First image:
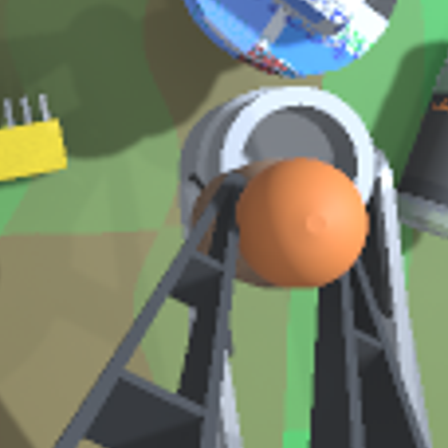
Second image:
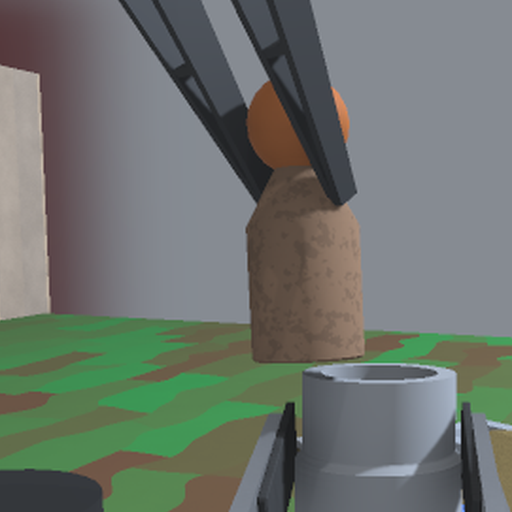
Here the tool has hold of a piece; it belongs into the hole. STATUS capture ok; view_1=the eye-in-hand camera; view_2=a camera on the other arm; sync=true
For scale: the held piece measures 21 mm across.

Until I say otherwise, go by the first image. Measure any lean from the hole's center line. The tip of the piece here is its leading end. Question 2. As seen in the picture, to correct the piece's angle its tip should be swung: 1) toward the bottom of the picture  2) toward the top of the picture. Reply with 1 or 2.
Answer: 2
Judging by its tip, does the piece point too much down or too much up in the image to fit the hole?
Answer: down
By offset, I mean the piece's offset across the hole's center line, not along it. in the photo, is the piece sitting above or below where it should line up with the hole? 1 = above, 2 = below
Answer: 2
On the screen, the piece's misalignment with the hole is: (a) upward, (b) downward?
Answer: (b) downward
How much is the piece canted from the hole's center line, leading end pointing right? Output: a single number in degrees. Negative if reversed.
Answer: +3
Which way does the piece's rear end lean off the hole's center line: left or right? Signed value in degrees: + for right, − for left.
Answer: -3
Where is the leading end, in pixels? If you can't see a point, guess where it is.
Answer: [247, 224]
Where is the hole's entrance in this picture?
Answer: [300, 165]
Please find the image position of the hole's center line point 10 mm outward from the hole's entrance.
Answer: [315, 163]
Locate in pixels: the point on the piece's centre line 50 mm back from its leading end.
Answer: [310, 223]
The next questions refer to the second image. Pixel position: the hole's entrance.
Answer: [379, 372]
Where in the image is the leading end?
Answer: [309, 358]
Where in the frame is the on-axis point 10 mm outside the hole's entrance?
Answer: [380, 322]
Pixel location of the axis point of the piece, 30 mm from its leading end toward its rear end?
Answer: [301, 198]
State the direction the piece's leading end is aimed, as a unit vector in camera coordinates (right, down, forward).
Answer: [0.04, 1.00, 0.06]
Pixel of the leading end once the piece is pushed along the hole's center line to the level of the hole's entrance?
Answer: [308, 377]
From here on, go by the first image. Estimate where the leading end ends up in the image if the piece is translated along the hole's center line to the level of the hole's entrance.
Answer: [243, 223]
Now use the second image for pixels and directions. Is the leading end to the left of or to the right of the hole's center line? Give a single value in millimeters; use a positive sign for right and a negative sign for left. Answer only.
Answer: -13.6
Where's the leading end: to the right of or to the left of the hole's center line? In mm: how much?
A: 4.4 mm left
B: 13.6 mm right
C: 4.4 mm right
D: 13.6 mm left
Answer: D
